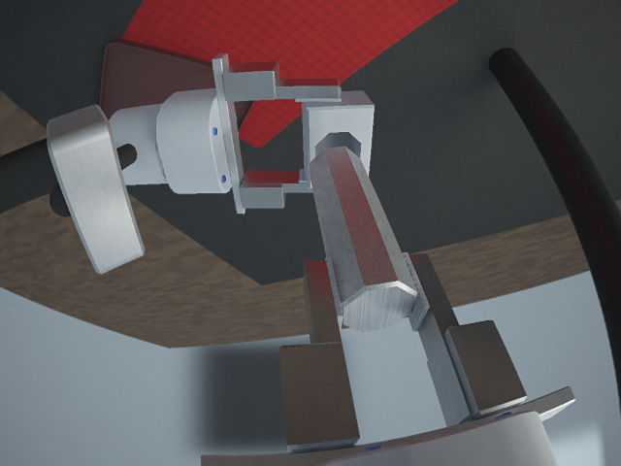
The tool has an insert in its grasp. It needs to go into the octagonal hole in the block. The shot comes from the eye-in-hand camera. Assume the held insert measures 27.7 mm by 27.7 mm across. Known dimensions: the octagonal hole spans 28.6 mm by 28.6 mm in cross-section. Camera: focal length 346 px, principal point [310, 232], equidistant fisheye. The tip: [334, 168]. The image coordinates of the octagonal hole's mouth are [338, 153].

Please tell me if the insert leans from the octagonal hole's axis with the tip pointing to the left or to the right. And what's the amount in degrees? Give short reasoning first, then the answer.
Tip at [334, 168]
50 mm back along its center line: [353, 227]
If it were straight, that would be at [354, 227]
The difference has a component of 0.9 px to the left
At about 2.28 px/mm, that's 0.9 / 2.28 = 0.4 mm
Its tail end leans asin(0.4 / 50) = 0° that way
=> 0 deg
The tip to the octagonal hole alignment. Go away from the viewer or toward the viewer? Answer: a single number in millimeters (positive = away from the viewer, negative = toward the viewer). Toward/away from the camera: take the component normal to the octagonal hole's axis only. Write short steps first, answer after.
Tip at [334, 168], octagonal hole at [338, 153]
Gap along the axis ≈ 24.0 mm
Pushed straight in, it lands at [327, 148]
Its miss has a component of 8.1 px toward the viewer
Scale that way ≈ 1.41 px/mm
Offset = 8.1 / 1.41 = 5.7 mm
=> 5.7
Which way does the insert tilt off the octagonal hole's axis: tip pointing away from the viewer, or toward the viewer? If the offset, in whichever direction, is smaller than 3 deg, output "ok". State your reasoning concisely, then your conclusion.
If it were straight, the insert would be seen about 33° from end-on
It's seen about 33° from end-on
Its tail end leans 33 - 33 = 0°
=> ok
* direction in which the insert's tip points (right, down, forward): [-0.11, -0.66, 0.74]
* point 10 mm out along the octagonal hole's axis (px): [341, 161]
